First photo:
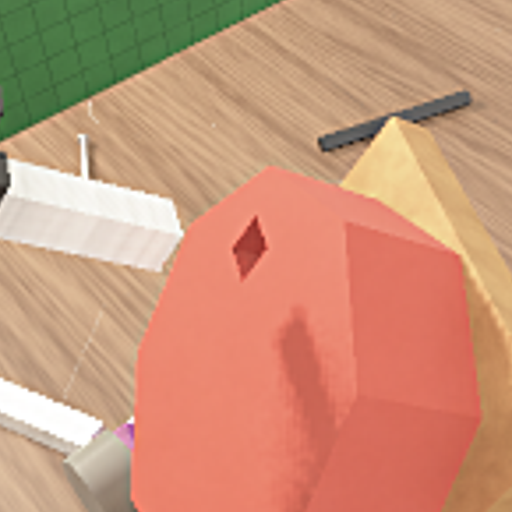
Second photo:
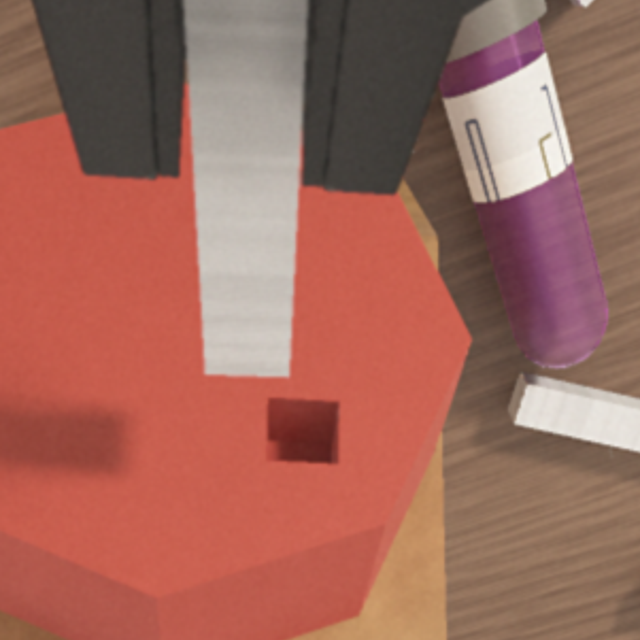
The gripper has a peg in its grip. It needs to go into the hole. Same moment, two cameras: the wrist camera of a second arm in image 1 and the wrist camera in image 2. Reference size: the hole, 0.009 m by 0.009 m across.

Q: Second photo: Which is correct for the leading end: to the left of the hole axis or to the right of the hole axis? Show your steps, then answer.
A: Leading end at (248, 341), hole at (303, 430)
Gap along the axis ≈ 21.0 mm
Pushed straight in, it lands at (242, 453)
Its miss has a component of 58.3 px to the left
Scale that way ≈ 8.21 px/mm
Offset = 58.3 / 8.21 = 7.1 mm
Answer: left
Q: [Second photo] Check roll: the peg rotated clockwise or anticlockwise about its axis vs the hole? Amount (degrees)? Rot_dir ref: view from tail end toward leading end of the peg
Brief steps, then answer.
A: Across its leading end, its midline runs from (207, 339) to (289, 342)
Matched to the hole, that would run from (207, 339) to (289, 342)
So it's rolled about 0°
Answer: 0°
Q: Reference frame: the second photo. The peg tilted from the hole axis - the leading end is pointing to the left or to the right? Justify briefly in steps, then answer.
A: Leading end at (248, 341)
30 mm back along its center line: (247, 99)
If it were straight, that would be at (261, 100)
The difference has a component of 13.4 px to the left
At about 12.49 px/mm, that's 13.4 / 12.49 = 1.1 mm
Its tail end leans asin(1.1 / 30) = 2° that way, so its leading end points to the right
Answer: right
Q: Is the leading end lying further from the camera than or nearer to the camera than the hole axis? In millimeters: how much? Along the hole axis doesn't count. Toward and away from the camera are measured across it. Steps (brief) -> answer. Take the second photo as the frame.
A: The second photo: leading end at (248, 341), hole at (303, 430)
The first photo: leading end at (165, 235), hole at (249, 248)
Let g be the gap along the axis, d the offset away from the second photo's camera, and s the offset to the right in the second photo
s ≈ -7.1 mm
In the second photo it looks 8.1 mm out along the axis: 0.56 g + 0.83 d + 0.03 s = 8.1
In the first photo it looks 14.1 mm out along the axis: 0.86 g + 0.33 d + 0.38 s = 14.1
Solving: g = 21.2 mm, d = -4.3 mm
Answer: 4.3 mm nearer
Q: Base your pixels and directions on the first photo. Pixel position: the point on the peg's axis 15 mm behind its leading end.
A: (84, 217)
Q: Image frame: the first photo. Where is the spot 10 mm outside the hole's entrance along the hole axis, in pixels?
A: (203, 235)
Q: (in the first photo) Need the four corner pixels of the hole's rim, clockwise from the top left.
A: (256, 214), (267, 248), (242, 282), (232, 248)
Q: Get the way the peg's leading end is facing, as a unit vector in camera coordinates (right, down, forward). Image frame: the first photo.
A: [0.79, 0.26, 0.55]
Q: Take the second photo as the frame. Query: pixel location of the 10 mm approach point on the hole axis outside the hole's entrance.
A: (310, 380)
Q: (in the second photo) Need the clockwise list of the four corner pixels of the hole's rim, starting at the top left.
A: (267, 397), (339, 401), (339, 464), (265, 460)
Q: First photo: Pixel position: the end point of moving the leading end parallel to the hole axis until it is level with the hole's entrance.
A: (269, 262)
